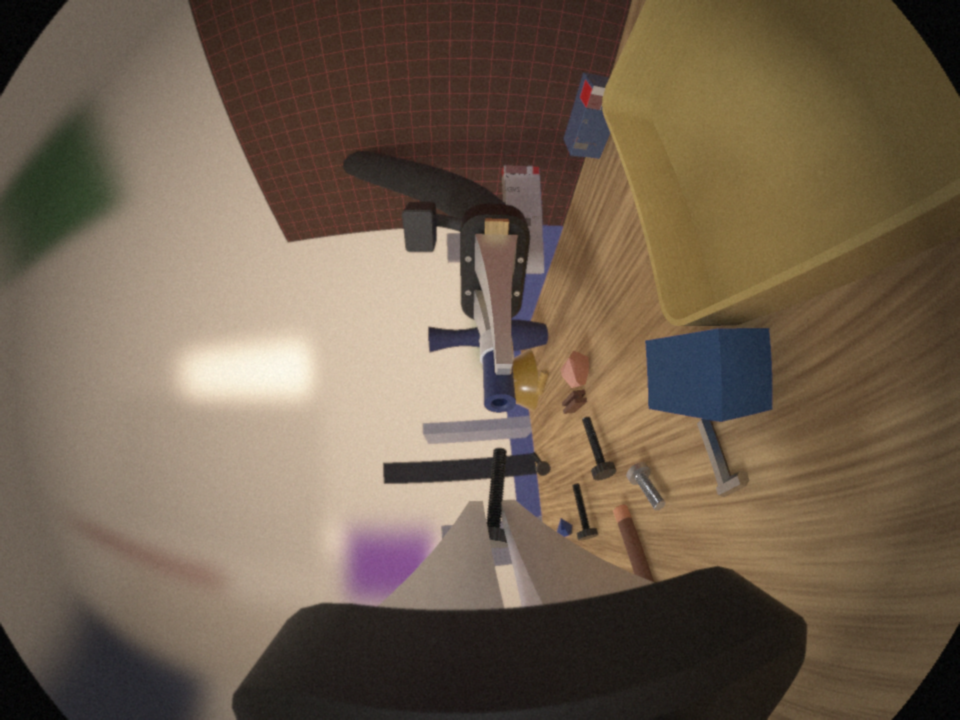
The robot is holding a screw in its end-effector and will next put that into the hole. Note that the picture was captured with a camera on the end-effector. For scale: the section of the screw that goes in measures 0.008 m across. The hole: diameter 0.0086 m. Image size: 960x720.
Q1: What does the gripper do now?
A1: Swing the screw's tail end 7° to the right, pivoting on its tip. Move the screw 1.4 mm to the right and 13.4 mm nearer to the camera. Then push it straight in.
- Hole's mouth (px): (499, 403)
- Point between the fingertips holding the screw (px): (491, 507)
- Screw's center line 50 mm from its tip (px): (492, 536)
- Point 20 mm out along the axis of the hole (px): (501, 434)
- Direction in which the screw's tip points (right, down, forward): [0.10, -0.73, 0.68]
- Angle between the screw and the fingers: 51°
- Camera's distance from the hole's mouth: 19.4 cm
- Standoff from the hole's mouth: 22.7 mm
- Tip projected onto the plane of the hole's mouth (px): (498, 416)
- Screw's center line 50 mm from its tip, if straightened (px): (504, 537)
